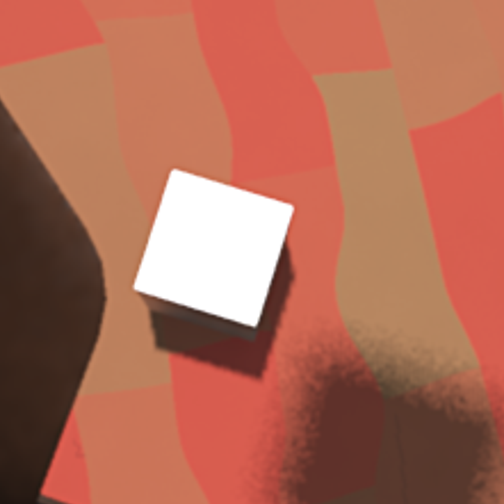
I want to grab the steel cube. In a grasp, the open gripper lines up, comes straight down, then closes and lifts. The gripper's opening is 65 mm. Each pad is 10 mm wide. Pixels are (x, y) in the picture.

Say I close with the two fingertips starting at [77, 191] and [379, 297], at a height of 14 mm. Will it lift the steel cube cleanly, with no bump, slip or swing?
Yes
